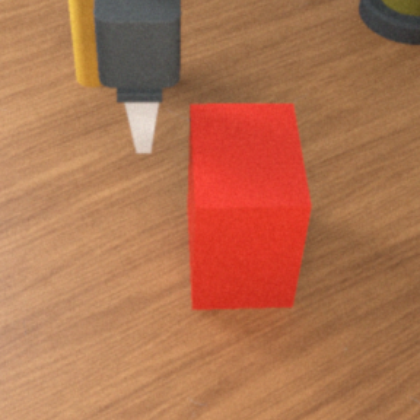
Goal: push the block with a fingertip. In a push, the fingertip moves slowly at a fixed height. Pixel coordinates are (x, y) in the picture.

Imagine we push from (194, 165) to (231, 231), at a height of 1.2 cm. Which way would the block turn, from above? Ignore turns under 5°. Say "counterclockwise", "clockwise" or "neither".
neither
